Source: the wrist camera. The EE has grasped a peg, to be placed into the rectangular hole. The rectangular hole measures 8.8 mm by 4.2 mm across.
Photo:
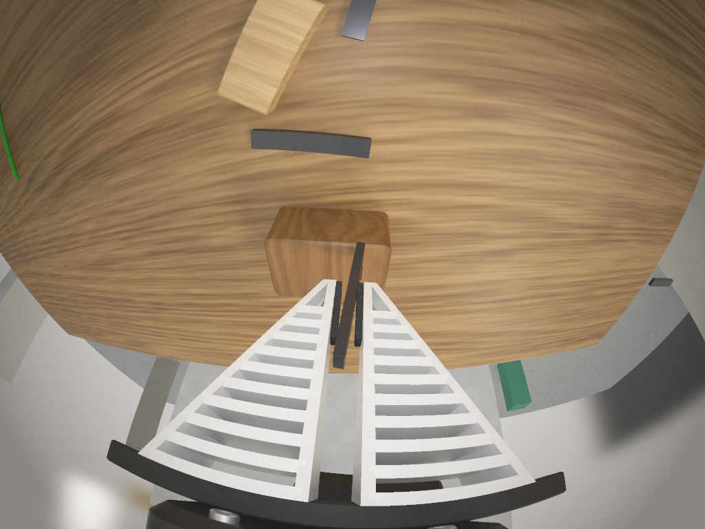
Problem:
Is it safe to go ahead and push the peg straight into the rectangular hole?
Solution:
Not yet. Tilt the peg's rear end 5.6° to the right, pivoting on its leading end. Move the peg 1 mm to the left and 13 mm further from the camera. Then slide it straight in.
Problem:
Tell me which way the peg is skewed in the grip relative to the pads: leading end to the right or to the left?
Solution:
right
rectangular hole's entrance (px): (356,273)
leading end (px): (360,249)
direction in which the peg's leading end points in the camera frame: [0.14, -0.68, 0.72]
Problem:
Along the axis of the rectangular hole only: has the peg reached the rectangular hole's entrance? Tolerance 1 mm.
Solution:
yes
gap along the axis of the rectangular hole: 0 mm
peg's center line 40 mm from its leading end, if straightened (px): (356,342)
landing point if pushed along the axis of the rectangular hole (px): (360,249)
